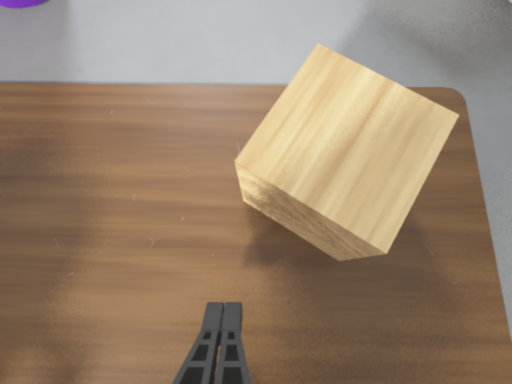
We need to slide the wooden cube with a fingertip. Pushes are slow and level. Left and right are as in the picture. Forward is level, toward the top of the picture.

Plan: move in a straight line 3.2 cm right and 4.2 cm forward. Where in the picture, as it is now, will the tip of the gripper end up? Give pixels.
(302, 203)

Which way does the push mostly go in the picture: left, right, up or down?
up

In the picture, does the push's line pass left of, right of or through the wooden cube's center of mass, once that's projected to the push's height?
Through it

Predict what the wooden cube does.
It slides along with almost no turn.
